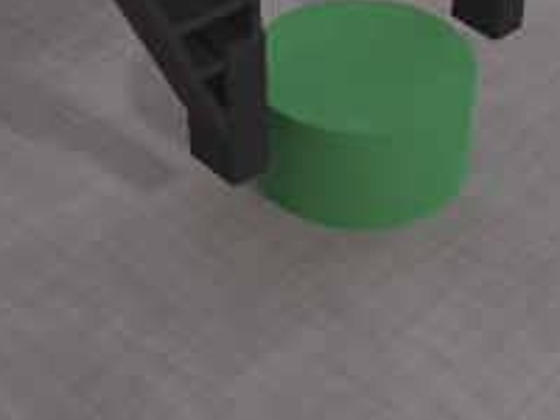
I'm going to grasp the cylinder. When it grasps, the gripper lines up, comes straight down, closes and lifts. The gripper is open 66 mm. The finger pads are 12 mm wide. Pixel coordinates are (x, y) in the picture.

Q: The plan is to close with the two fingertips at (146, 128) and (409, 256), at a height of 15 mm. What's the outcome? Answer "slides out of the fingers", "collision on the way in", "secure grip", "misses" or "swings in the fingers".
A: misses
